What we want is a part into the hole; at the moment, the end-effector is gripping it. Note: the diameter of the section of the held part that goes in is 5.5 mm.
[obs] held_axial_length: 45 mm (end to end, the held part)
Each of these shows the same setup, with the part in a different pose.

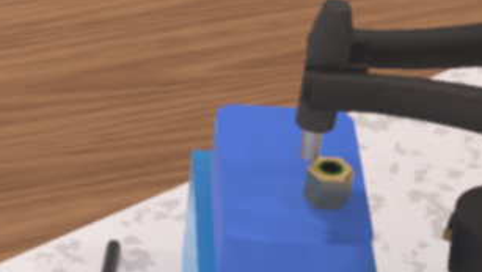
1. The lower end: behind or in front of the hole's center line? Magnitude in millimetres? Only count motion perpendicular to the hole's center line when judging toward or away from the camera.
1 mm behind
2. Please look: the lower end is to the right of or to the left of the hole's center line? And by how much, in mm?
6 mm left
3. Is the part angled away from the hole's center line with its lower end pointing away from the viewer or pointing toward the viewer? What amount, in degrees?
0.8° toward
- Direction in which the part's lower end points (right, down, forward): [-0.11, 0.75, 0.65]

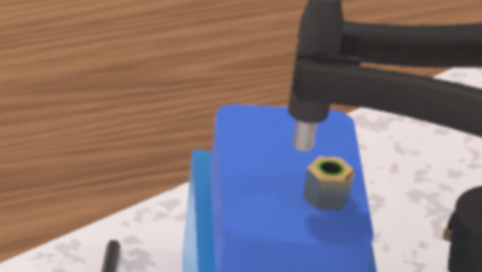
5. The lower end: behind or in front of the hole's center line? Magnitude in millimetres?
6 mm in front
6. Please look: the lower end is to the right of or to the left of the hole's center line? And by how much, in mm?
8 mm left
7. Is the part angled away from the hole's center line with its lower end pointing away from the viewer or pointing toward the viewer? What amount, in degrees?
2.1° away
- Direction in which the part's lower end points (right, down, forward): [-0.07, 0.72, 0.69]

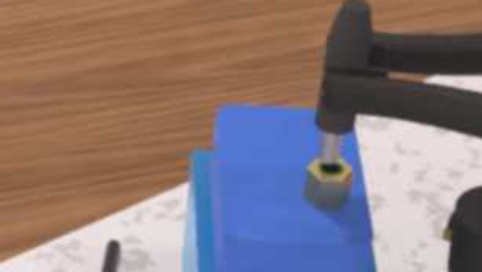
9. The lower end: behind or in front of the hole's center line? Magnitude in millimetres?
1 mm in front
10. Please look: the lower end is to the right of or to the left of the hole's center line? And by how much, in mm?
1 mm left
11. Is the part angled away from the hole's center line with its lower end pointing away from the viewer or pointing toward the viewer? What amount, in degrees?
1.7° toward
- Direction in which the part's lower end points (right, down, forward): [-0.10, 0.76, 0.64]

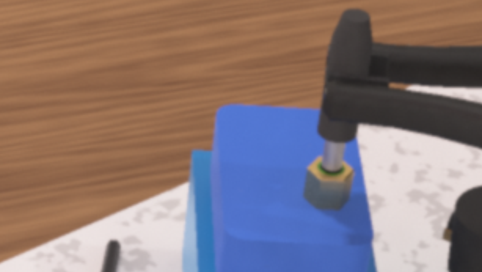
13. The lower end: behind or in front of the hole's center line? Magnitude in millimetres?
0 mm
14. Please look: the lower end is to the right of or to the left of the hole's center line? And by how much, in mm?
0 mm
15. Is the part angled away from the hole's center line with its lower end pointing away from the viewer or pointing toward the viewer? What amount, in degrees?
0.0°
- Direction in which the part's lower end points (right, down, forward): [-0.07, 0.75, 0.66]

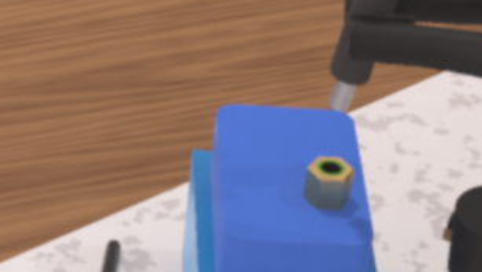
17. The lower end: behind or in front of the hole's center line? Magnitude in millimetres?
1 mm in front
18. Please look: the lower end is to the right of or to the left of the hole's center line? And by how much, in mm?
1 mm left
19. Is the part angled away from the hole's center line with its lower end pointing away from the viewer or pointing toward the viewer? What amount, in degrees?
3.9° away
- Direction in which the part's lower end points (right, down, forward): [-0.20, 0.67, 0.71]

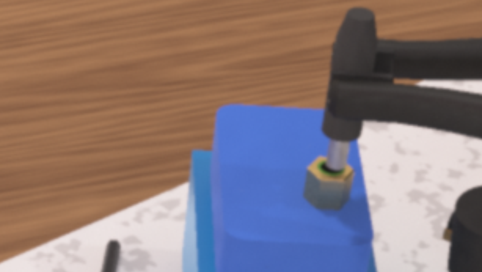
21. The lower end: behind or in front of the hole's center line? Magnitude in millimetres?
0 mm
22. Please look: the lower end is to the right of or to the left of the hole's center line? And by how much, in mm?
1 mm right
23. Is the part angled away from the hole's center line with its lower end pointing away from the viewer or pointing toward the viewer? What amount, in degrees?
0.0°
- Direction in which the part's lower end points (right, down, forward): [-0.07, 0.75, 0.66]
